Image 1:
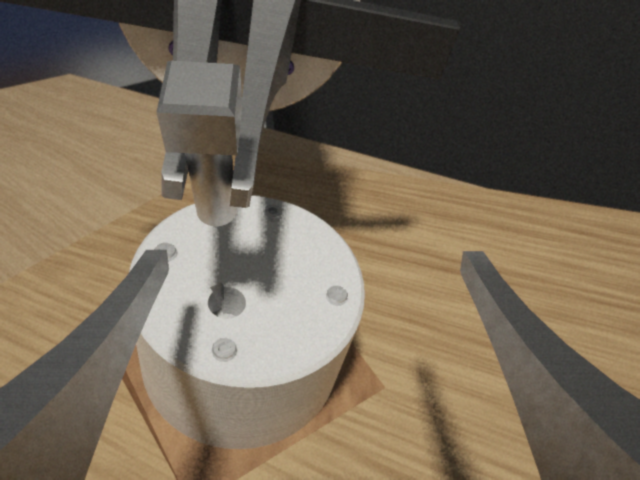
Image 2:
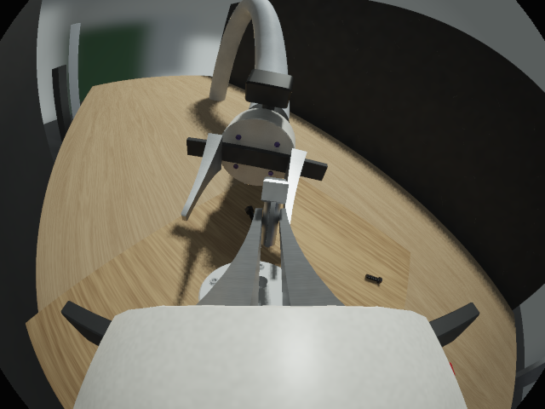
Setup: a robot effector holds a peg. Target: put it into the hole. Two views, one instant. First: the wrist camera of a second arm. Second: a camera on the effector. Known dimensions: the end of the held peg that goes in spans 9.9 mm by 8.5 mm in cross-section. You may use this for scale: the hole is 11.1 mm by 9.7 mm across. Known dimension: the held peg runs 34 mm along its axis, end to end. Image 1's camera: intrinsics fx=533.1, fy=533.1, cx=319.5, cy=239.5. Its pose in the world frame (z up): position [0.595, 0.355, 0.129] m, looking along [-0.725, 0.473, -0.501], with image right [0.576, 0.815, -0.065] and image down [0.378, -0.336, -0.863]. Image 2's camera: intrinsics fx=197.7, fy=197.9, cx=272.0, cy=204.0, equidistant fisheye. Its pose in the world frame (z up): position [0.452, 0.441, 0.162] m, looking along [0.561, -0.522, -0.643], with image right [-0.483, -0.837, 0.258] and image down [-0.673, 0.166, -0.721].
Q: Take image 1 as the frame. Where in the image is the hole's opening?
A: [226, 302]
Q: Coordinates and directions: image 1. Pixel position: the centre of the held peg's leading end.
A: [216, 209]
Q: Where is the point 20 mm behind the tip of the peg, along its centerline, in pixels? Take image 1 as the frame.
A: [207, 144]
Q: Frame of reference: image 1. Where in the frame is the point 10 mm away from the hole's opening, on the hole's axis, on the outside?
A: [228, 279]
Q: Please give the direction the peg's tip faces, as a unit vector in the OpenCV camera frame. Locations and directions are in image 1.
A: [-0.08, 0.54, 0.84]
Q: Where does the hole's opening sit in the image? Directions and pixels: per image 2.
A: [260, 281]
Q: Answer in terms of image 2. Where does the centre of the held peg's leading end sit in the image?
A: [267, 242]
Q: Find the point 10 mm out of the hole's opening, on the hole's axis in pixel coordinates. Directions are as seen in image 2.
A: [260, 269]
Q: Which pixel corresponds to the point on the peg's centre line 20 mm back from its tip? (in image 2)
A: [272, 206]
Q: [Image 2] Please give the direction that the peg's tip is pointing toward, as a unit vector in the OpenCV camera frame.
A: [-0.13, 0.96, 0.24]
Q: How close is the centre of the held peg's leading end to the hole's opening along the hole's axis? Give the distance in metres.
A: 0.0312 m
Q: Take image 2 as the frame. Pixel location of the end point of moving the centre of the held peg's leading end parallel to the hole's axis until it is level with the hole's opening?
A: [265, 283]
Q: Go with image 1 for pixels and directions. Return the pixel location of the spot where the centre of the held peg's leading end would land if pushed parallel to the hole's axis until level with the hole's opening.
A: [214, 294]
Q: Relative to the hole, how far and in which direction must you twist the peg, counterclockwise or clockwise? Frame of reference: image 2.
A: Twist it 33° counterclockwise.
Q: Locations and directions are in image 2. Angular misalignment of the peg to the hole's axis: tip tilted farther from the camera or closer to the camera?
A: closer
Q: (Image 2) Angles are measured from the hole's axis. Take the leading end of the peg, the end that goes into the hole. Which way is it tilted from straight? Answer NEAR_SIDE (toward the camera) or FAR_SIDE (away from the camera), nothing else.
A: NEAR_SIDE
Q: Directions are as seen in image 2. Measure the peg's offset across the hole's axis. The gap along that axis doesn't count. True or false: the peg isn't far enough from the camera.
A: True
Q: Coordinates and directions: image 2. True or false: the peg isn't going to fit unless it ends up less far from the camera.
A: False
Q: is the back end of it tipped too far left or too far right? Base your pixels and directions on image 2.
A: right
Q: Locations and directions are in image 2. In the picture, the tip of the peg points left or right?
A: left
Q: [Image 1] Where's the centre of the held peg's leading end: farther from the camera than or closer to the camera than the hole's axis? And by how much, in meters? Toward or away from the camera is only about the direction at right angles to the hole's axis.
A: 0.0025 m farther
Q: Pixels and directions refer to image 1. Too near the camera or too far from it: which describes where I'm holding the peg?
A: Too far from it.
